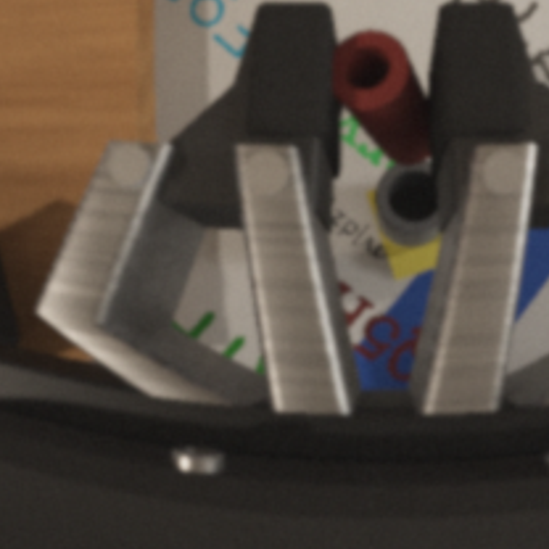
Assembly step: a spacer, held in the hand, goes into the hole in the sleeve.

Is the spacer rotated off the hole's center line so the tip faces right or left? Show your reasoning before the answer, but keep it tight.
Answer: Tip at (409, 134)
20 mm back along its center line: (382, 91)
If it were straight, that would be at (414, 86)
The difference has a component of 32.1 px left
At about 7.87 px/mm, that's 32.1 / 7.87 = 4.1 mm
Its tail end leans asin(4.1 / 20) = 12° that way, so its tip points right
Final answer: Right
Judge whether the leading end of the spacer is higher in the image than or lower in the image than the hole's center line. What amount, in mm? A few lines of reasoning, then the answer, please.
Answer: Tip at (409, 134), hole at (414, 195)
Gap along the axis ≈ 28.3 mm
Pushed straight in, it lands at (404, 179)
Its miss has a component of 16.6 px up in the image
Scale that way ≈ 4.91 px/mm
Offset = 16.6 / 4.91 = 3.4 mm
Final answer: 3.4 mm higher
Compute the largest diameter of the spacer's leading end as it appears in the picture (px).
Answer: 64
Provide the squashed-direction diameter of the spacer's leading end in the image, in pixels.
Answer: 60
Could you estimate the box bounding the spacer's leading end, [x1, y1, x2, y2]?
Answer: [377, 104, 441, 166]
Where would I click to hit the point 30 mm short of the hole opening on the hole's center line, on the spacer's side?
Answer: (423, 152)
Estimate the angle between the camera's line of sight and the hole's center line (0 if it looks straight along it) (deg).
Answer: 13
